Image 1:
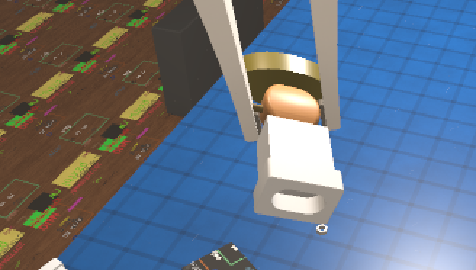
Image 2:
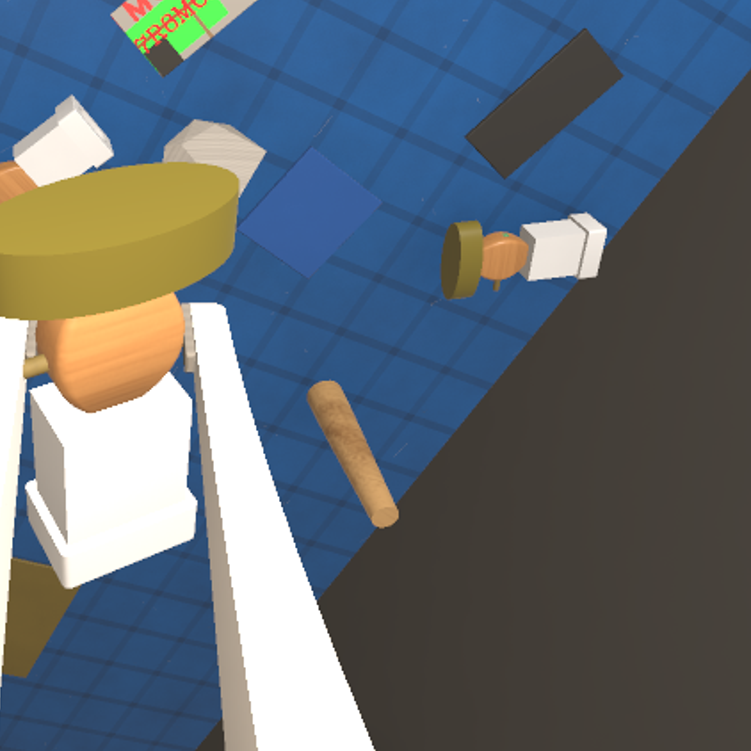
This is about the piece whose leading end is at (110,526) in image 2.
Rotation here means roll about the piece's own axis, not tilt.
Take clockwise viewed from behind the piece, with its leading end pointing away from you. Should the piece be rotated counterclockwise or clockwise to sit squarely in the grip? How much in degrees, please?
clockwise, 26 deg
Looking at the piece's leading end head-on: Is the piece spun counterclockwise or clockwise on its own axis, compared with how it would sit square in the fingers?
clockwise
